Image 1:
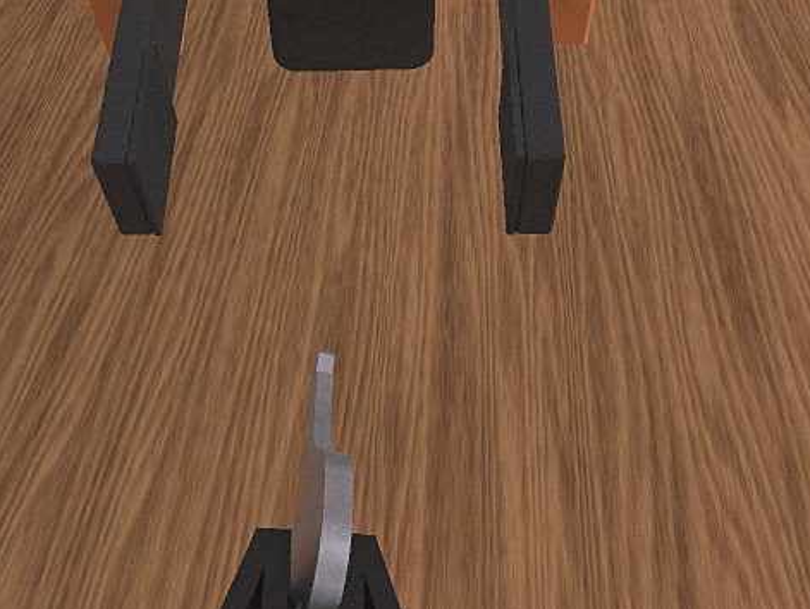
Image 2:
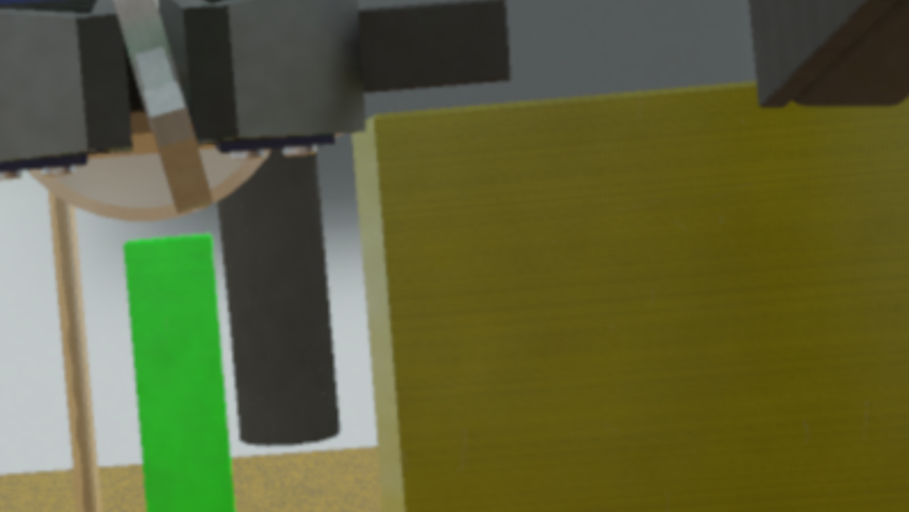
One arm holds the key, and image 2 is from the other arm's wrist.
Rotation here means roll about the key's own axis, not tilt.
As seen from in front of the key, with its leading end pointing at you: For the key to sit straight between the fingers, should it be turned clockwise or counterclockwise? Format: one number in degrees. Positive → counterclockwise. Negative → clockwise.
-12
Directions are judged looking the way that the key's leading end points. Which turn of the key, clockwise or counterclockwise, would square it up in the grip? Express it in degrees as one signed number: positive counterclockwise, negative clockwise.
+12
